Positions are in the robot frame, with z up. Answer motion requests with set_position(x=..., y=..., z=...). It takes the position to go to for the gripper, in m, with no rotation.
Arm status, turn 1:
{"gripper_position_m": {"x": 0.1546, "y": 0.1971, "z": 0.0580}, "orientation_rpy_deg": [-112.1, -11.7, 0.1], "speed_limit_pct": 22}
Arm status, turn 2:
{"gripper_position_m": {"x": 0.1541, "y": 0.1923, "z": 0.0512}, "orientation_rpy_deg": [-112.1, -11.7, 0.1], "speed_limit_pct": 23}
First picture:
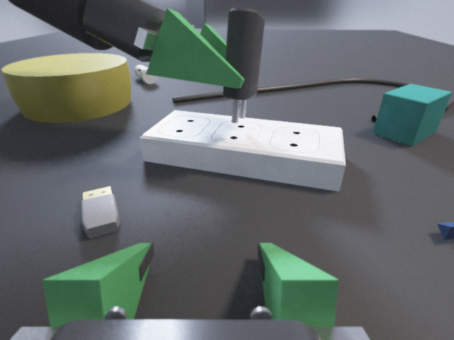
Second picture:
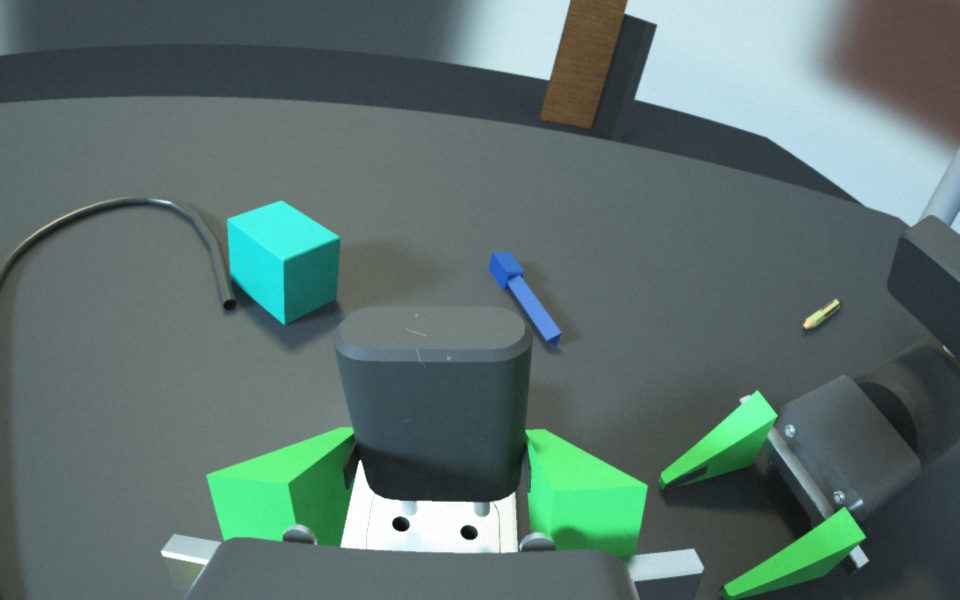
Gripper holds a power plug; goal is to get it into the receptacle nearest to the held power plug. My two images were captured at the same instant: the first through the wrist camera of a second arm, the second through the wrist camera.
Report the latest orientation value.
[-112.1, -11.7, 0.1]
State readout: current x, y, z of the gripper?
{"x": 0.1541, "y": 0.1923, "z": 0.0512}
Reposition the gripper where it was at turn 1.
set_position(x=0.1546, y=0.1971, z=0.0580)
